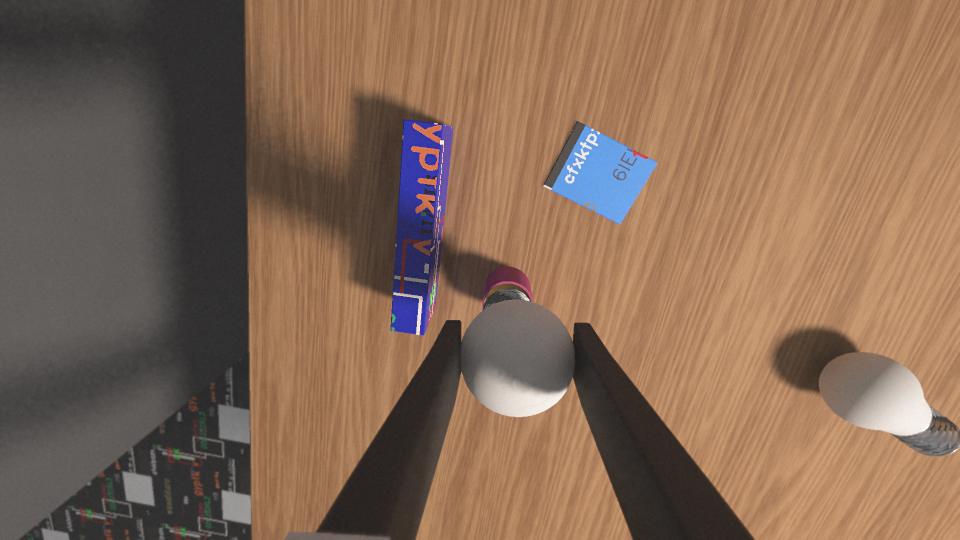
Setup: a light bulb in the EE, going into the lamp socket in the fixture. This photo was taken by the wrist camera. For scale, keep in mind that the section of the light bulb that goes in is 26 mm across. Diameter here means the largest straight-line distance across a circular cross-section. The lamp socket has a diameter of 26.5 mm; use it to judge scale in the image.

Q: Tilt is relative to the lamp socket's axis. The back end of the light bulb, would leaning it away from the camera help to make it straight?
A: Yes

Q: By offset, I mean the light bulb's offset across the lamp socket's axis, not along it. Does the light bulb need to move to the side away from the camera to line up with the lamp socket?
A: Yes

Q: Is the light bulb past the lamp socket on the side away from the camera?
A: No

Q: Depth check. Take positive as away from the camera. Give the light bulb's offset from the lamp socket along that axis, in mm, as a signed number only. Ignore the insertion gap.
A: -5.1

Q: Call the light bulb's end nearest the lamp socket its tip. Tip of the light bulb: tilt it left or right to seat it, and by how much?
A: Right by 4°
